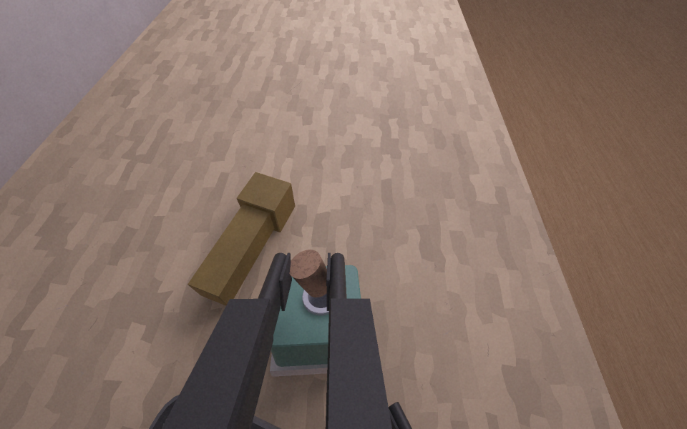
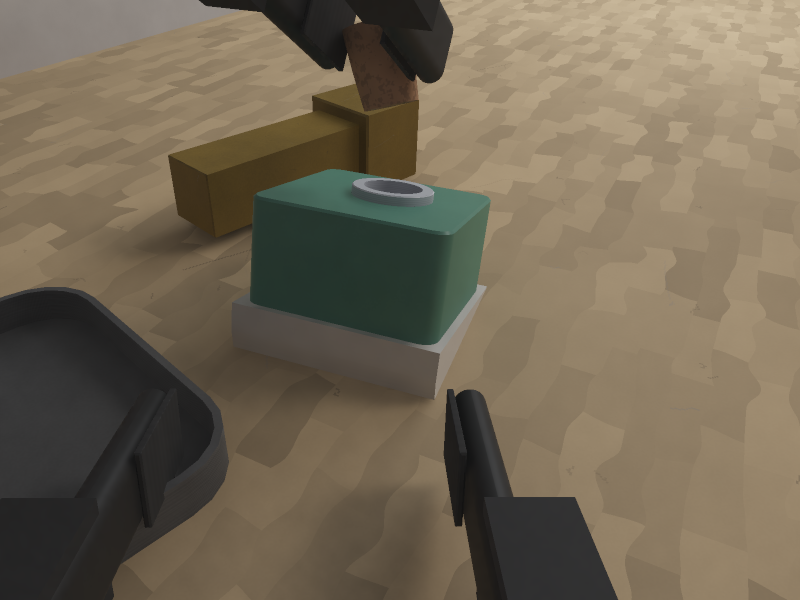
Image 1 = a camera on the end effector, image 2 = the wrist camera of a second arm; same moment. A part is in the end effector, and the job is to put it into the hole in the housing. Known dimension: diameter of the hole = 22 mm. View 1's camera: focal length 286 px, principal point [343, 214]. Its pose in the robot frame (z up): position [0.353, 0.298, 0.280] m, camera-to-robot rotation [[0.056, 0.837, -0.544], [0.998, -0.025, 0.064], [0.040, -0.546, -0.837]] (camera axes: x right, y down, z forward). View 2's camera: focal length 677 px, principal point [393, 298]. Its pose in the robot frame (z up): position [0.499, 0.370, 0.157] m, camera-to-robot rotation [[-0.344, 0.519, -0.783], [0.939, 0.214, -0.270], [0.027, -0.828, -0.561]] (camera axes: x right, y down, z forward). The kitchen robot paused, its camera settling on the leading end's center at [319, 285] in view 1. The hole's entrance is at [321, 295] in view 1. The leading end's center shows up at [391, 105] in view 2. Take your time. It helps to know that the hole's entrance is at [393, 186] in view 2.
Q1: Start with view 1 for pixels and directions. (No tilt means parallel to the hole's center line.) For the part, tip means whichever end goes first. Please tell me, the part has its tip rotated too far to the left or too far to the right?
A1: Too far to the right.
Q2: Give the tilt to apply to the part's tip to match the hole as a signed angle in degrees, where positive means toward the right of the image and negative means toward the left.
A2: -19°
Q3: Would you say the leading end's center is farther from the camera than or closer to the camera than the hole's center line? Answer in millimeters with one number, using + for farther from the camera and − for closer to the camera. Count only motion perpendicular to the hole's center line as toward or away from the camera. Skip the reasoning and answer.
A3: -9.6
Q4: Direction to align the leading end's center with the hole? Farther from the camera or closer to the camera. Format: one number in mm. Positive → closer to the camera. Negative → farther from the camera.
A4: -9.6
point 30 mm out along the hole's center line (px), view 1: [320, 273]
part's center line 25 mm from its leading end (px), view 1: [305, 265]
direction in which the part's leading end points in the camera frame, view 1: [0.31, 0.69, 0.65]
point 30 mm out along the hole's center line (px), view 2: [402, 103]
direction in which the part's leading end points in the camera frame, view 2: [0.20, 0.95, 0.24]
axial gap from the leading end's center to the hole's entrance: 29.6 mm
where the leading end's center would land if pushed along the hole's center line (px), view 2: [382, 190]
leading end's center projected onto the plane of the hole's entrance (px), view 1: [320, 306]
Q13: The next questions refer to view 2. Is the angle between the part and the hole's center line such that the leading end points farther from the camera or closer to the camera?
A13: closer
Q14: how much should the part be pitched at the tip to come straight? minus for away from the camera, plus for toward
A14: -7°
